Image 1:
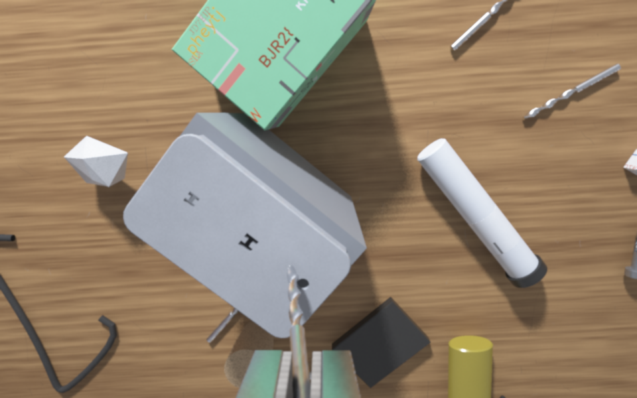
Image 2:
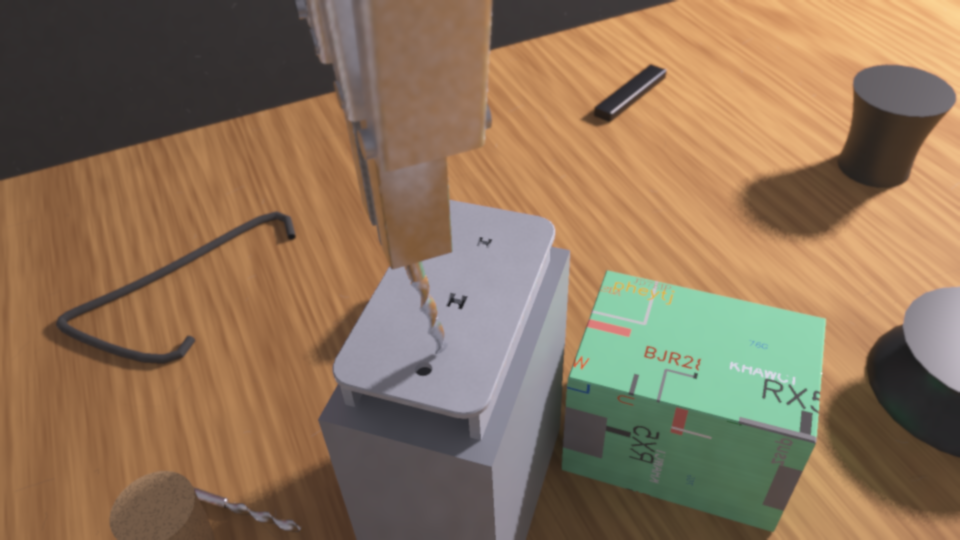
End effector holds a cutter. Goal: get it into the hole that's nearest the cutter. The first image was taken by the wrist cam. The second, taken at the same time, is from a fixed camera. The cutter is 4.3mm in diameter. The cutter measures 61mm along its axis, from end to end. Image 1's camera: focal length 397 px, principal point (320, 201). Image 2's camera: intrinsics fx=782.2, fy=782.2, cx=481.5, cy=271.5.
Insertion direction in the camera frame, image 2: [0.04, 0.71, 0.71]
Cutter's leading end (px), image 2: (441, 348)
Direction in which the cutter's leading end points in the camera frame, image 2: [0.12, 0.58, 0.81]
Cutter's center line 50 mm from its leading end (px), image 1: (300, 374)
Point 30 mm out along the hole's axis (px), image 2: (411, 289)
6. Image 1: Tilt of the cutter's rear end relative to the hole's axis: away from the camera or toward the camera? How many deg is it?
Away, 6.8°
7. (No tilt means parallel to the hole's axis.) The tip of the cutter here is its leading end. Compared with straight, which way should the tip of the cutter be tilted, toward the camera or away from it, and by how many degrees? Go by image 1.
Away from the camera, 6.8°
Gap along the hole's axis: 1.4 mm
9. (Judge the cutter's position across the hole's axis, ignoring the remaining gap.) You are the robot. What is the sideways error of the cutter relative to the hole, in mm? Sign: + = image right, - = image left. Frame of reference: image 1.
-4.6 mm
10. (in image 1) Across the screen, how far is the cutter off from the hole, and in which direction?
4.6 mm to the left
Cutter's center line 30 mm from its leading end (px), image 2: (419, 283)
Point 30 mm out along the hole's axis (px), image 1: (297, 327)
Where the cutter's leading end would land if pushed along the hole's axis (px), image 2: (441, 351)
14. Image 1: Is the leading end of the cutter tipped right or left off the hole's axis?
Left
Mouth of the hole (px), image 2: (423, 369)
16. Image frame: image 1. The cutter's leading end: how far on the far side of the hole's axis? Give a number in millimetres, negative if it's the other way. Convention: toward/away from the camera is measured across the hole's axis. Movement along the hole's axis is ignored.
-5.5
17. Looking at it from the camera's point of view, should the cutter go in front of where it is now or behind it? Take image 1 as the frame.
behind
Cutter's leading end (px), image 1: (292, 269)
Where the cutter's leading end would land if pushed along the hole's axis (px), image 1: (292, 268)
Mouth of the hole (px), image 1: (302, 284)
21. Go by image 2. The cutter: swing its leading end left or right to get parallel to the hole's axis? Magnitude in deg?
Left, 6.3°
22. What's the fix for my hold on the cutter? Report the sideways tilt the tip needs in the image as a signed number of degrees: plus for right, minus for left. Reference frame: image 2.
-6.3°
